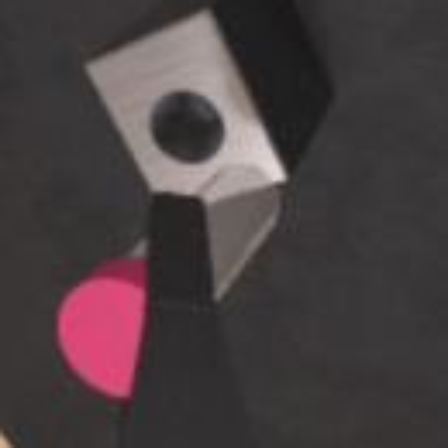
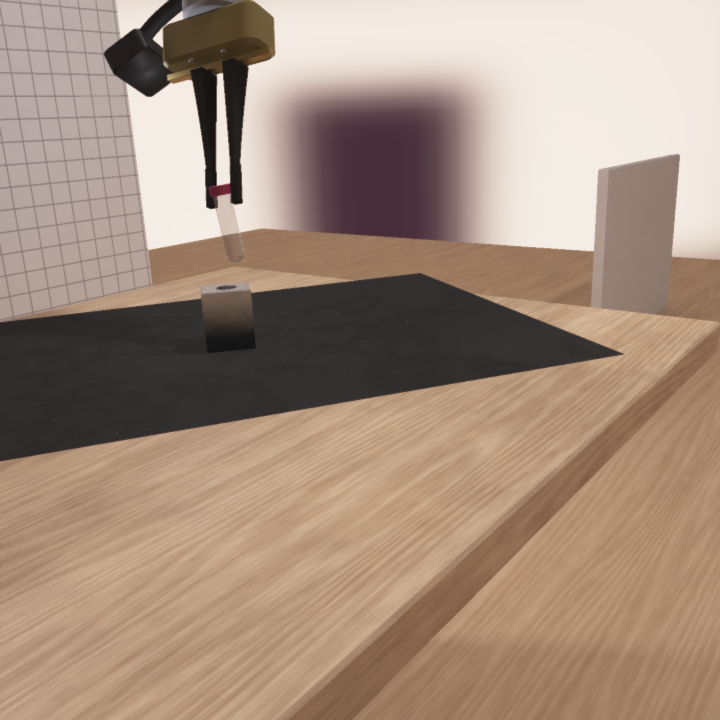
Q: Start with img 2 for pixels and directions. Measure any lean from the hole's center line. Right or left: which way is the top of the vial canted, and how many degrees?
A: Left, 7.8 degrees

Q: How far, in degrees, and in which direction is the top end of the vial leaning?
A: 7.8° to the left

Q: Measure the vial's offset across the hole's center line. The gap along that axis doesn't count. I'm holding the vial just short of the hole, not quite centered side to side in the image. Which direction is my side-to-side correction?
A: Leftward.

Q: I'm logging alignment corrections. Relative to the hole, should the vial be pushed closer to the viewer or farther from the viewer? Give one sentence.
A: It should be pushed closer to the viewer.

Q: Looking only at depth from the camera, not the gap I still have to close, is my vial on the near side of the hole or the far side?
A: It's on the far side.

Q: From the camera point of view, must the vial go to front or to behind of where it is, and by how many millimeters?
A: To front, 17.2 mm

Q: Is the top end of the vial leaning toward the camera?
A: No

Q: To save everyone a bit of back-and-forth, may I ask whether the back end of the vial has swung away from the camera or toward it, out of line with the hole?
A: Away
